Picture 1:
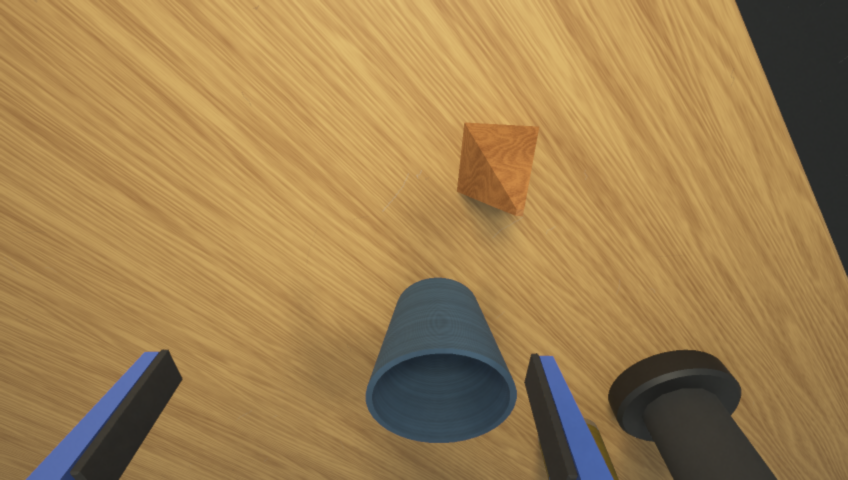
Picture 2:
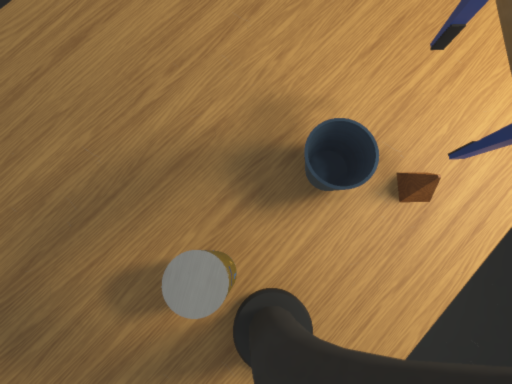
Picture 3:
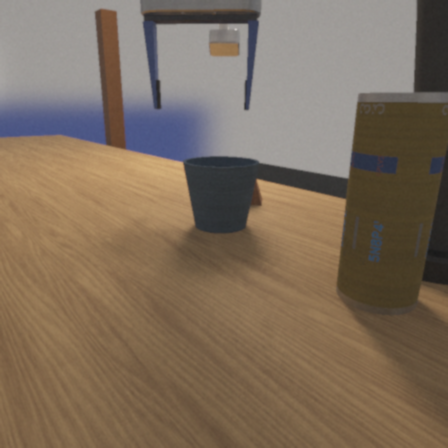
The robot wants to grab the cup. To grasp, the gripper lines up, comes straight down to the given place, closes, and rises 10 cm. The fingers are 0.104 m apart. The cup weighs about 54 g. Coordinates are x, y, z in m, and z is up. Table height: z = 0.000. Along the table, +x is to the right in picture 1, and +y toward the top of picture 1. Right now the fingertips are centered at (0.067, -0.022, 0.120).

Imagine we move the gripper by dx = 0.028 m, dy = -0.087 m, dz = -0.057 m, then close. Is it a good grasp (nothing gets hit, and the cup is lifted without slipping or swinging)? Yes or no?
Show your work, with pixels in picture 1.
Open fingertips: (340, 387) and (531, 388)
Their height above the table: 0.063 m
Way in: clear.
The fingers overlap it by 0.007 m from their tips.
Width at the pads: 0.079 m
Once gripped, the pads press on it head-on.
Weight: about 54 g
Center of mass: (438, 345), 0.001 m horizontally from the middle of where it's gripped
The pads can hold that.
Answer: Yes

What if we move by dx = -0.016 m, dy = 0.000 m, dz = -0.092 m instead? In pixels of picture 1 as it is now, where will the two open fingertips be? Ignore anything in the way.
(245, 215) and (453, 218)

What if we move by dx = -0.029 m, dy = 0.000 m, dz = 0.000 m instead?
(79, 363) and (430, 367)

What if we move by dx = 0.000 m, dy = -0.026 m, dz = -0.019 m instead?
(227, 369) and (505, 372)

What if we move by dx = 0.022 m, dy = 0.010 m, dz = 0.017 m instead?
(216, 391) and (637, 395)
